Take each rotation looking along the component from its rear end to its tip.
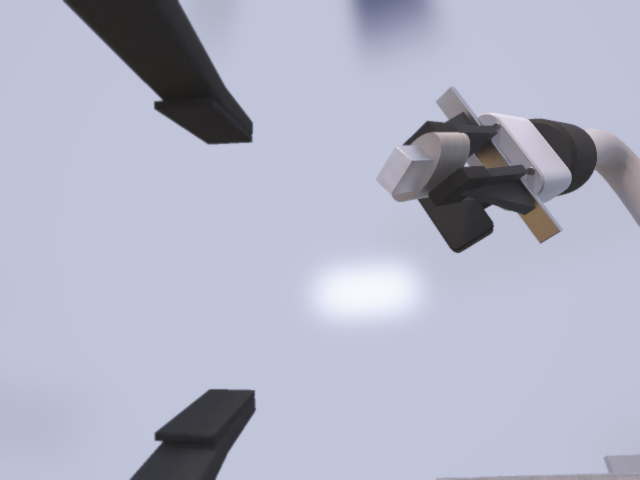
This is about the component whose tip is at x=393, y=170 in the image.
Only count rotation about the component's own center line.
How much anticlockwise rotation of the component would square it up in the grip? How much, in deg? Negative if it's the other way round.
+14
